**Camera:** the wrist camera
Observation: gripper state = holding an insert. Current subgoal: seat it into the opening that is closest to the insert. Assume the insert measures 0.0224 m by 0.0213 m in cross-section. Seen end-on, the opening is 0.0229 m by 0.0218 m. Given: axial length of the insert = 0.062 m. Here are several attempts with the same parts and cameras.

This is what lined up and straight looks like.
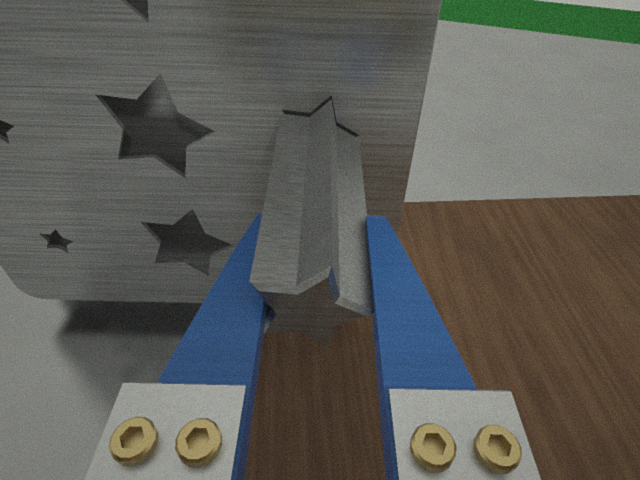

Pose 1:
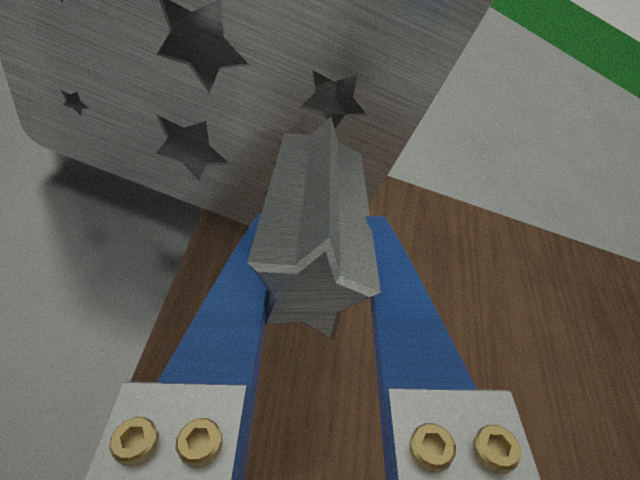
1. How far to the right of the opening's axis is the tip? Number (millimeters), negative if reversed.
1.7
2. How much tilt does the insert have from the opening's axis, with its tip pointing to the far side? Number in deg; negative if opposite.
18
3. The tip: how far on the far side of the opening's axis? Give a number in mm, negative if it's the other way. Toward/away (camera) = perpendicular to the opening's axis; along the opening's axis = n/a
1.8
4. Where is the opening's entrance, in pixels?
(333, 100)

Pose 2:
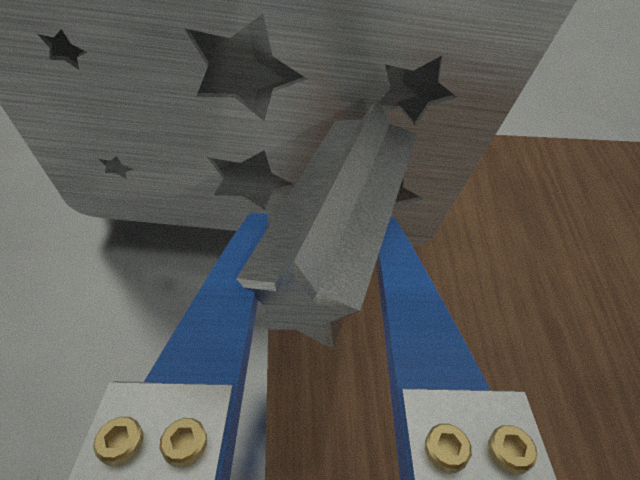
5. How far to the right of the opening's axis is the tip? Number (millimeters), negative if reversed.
-11.3
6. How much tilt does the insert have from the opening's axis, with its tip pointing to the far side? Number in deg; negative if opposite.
16
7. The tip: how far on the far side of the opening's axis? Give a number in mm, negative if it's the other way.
6.6
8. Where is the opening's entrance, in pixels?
(414, 92)

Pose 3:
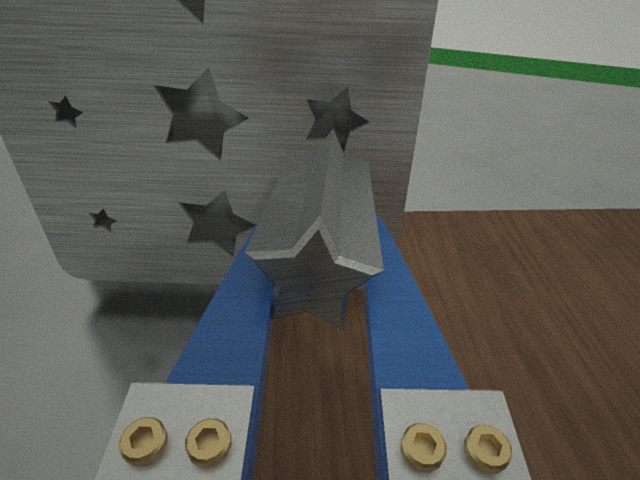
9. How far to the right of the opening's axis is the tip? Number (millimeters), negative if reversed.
-1.6
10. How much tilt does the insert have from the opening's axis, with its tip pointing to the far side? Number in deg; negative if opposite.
9
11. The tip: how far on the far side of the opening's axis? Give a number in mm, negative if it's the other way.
4.7
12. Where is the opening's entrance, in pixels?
(334, 121)

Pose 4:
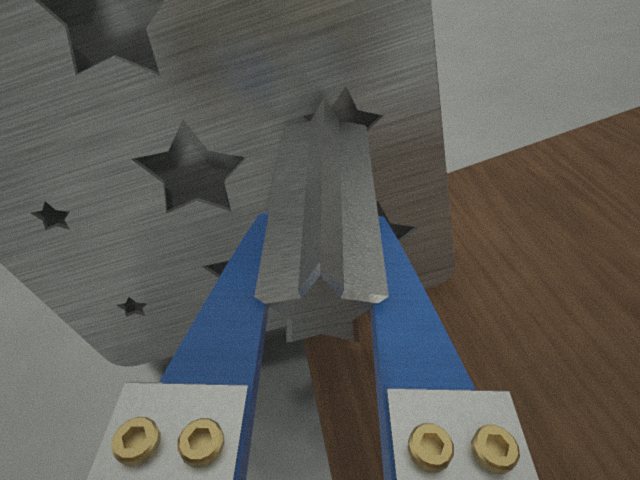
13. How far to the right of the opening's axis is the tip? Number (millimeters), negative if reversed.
-5.3
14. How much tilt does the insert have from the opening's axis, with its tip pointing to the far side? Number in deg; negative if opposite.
0
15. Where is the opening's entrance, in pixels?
(342, 128)

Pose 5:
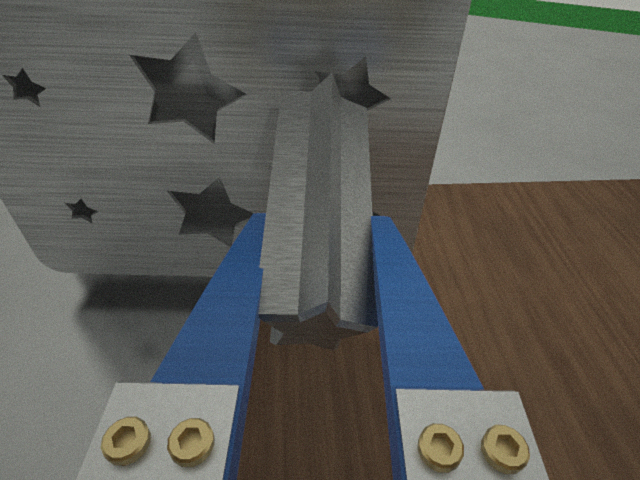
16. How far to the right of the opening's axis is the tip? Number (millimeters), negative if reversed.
-7.4
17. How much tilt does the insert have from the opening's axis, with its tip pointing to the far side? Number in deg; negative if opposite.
-14
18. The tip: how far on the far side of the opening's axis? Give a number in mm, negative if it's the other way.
-1.5
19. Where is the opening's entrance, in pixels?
(349, 97)

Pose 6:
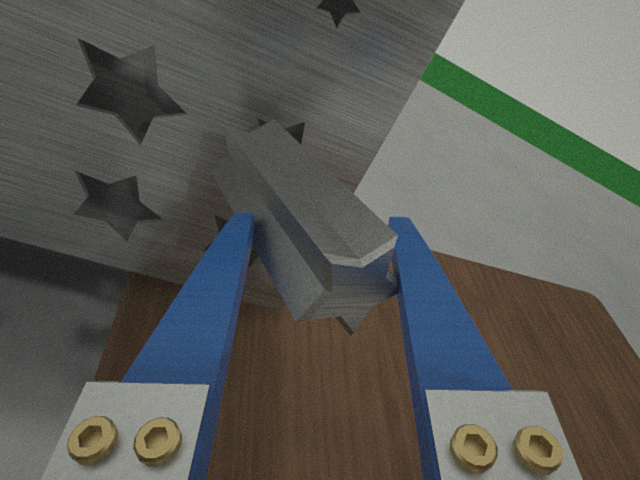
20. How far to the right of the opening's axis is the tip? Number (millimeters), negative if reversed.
-8.4
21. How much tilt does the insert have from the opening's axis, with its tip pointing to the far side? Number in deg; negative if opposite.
14
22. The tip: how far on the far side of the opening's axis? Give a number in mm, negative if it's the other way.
-3.2
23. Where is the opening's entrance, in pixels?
(280, 148)

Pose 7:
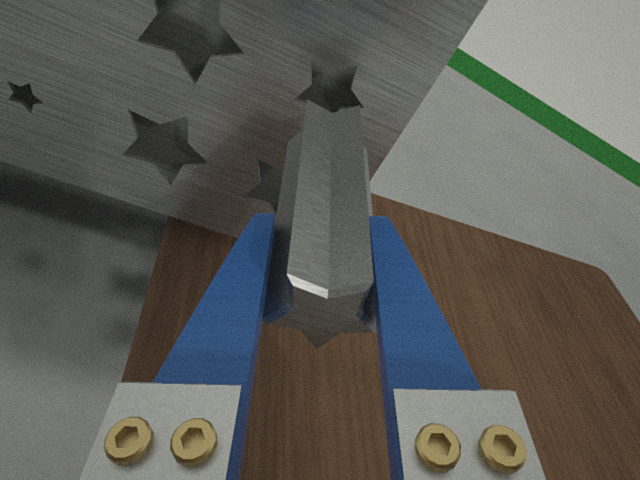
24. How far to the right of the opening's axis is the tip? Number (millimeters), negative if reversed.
0.0
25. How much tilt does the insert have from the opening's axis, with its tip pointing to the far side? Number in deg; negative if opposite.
0
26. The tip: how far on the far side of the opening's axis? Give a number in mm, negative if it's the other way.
0.0
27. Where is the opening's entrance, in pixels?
(330, 92)
